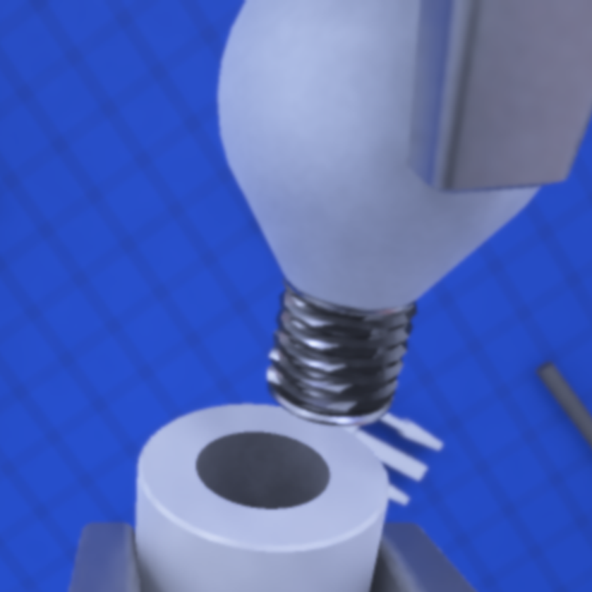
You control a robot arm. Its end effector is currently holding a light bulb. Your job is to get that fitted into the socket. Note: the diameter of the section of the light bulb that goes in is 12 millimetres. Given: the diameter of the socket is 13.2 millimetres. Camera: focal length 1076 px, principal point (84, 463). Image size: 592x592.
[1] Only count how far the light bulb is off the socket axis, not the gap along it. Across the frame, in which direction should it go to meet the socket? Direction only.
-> left
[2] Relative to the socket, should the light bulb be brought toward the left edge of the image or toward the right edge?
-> It should be brought toward the left edge.
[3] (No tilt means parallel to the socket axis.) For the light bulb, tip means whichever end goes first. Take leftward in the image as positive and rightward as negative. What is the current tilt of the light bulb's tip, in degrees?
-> 3°
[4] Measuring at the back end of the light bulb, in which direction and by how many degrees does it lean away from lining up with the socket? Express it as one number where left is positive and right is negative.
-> -3°
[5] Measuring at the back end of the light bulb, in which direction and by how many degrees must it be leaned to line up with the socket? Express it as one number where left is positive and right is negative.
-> +3°
